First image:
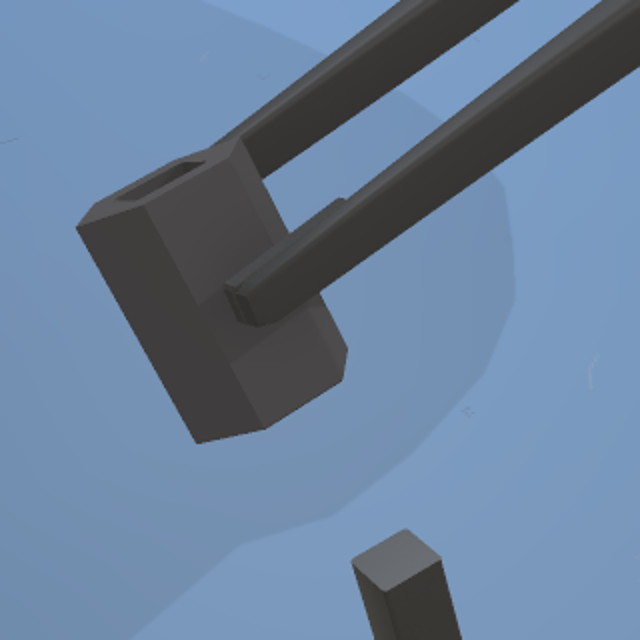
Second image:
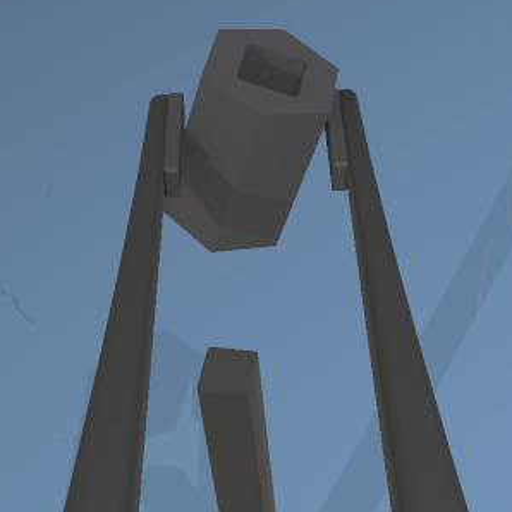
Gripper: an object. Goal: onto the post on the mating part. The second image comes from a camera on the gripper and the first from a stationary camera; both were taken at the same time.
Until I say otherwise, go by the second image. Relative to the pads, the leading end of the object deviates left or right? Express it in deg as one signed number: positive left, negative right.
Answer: 16
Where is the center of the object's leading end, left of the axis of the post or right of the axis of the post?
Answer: right
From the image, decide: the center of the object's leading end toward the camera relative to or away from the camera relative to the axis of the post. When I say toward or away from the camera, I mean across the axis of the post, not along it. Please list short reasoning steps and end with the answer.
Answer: The second image: leading end at (224, 205), post at (227, 370)
The first image: leading end at (274, 396), post at (395, 559)
Let g be the gap along the axis, d the offset away from the second image's camera, and s the offset to the right in the second image
s ≈ 3.3 mm
In the second image it looks 26.4 mm out along the axis: 0.59 g + 0.81 d - 0.01 s = 26.4
In the first image it looks 23.5 mm out along the axis: 0.78 g - 0.41 d + 0.47 s = 23.5
Solving: g = 32.8 mm, d = 8.8 mm
So: away
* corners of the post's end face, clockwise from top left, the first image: (348, 560), (405, 527), (442, 558), (384, 592)
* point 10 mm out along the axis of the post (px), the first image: (379, 502)
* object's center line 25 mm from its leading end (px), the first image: (179, 218)
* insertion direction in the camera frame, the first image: [0.17, 0.80, 0.57]
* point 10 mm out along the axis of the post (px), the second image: (222, 335)
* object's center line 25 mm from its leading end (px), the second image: (264, 94)
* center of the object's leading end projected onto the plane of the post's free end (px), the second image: (240, 328)
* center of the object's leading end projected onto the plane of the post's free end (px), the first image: (335, 592)
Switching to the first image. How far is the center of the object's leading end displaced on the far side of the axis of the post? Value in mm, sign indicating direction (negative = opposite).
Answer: -3.1
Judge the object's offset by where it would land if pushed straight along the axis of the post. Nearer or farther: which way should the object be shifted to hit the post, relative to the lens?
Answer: Farther
